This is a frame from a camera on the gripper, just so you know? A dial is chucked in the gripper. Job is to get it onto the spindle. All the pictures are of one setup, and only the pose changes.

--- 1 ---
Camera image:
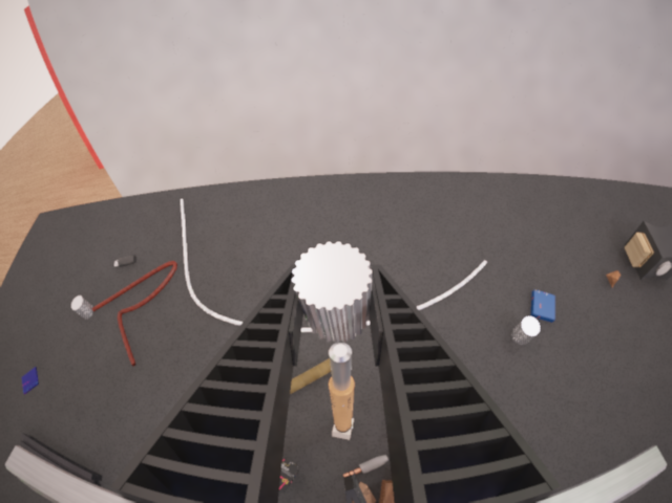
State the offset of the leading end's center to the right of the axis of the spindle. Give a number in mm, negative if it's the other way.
-0.2
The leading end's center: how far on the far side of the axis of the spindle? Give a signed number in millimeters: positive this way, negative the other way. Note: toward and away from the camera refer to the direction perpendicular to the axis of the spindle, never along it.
-1.5
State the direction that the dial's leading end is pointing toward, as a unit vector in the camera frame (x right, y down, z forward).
[0.07, 0.59, 0.81]

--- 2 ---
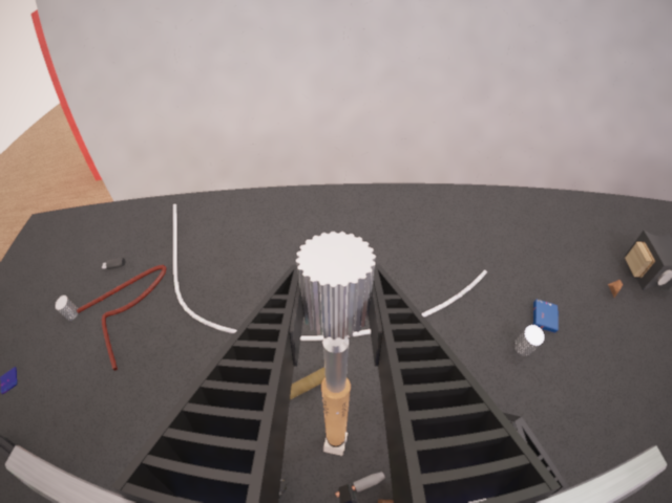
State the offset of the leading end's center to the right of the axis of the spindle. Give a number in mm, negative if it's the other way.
0.0
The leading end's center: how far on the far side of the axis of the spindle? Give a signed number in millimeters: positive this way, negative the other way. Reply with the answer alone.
0.0
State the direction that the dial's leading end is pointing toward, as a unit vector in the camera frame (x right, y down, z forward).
[0.00, 0.74, 0.68]

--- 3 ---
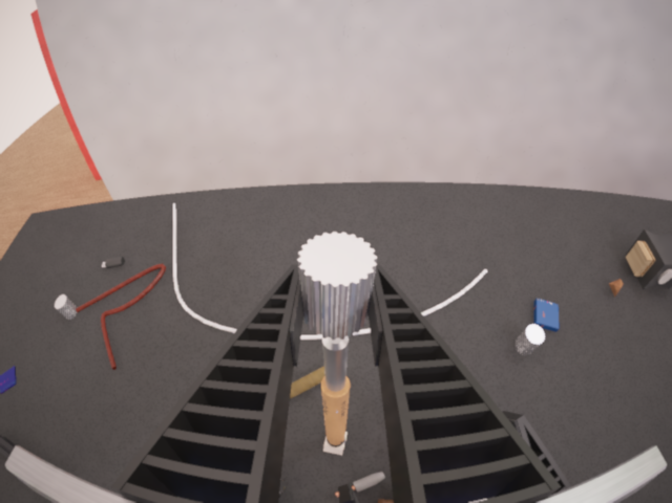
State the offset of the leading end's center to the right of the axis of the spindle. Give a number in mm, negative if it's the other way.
0.0
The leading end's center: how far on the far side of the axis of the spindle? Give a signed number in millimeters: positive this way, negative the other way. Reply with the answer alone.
0.0
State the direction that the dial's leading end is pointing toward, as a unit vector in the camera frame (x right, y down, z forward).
[-0.02, 0.74, 0.67]

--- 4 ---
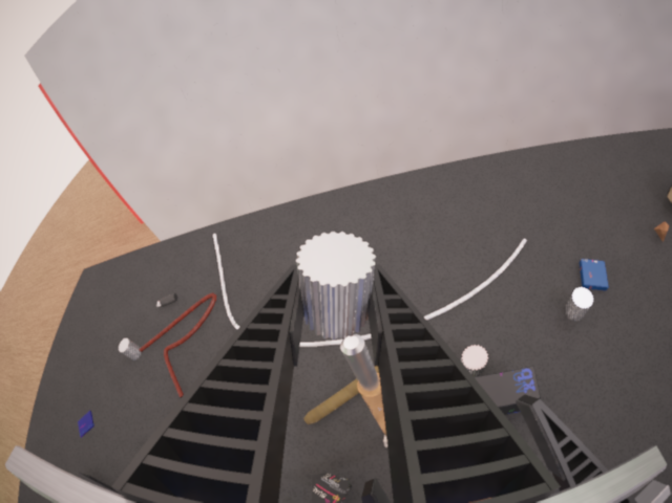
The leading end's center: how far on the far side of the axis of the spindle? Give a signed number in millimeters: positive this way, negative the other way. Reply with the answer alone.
-1.6
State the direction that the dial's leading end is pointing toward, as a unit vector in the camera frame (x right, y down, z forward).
[0.00, 0.74, 0.68]

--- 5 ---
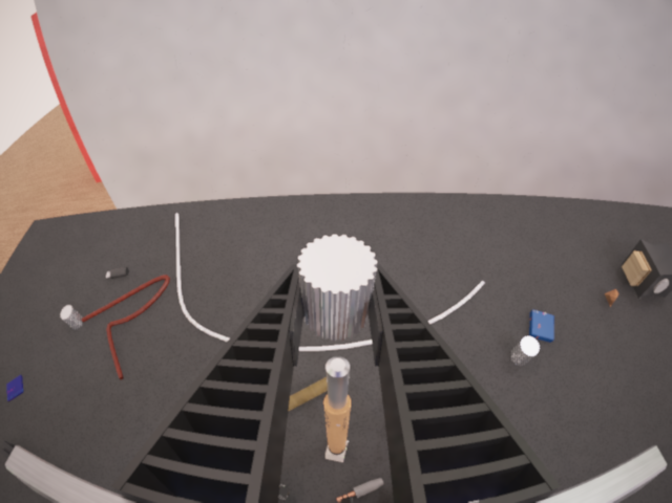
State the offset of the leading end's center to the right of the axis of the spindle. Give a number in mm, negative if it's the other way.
-0.8
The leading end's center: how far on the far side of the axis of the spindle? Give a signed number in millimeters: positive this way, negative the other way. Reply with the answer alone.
+3.3
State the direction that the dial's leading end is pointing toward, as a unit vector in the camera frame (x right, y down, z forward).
[-0.02, 0.70, 0.72]

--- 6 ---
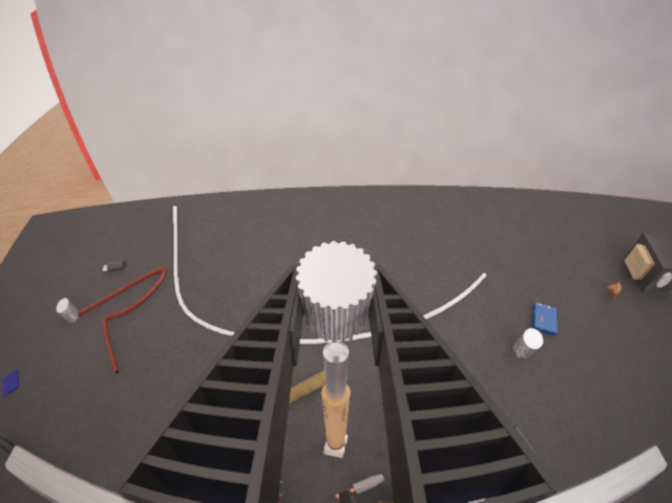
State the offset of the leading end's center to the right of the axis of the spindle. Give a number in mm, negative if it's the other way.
+0.1
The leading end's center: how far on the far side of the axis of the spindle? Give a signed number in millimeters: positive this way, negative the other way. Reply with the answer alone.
+2.7
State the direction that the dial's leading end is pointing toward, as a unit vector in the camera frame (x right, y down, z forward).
[0.00, 0.59, 0.80]

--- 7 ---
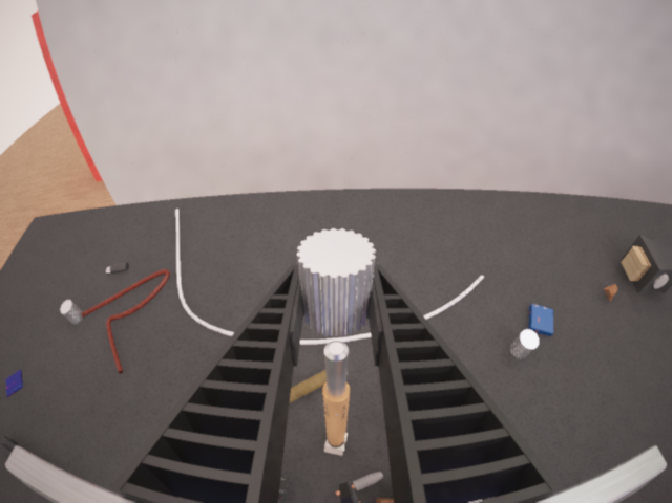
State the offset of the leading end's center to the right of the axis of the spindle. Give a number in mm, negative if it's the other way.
-0.1
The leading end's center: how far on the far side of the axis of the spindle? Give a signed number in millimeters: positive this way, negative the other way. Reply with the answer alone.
-2.0
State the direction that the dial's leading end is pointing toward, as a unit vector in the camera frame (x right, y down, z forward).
[0.00, 0.79, 0.62]

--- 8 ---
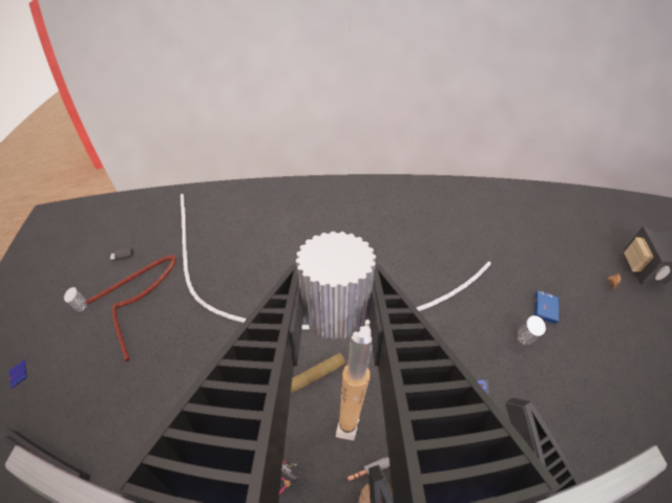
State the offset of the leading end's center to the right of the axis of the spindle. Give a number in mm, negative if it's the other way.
-9.0
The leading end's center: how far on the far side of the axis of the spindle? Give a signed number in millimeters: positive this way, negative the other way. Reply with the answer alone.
-6.4
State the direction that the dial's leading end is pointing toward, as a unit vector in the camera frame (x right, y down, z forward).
[0.00, 0.74, 0.68]
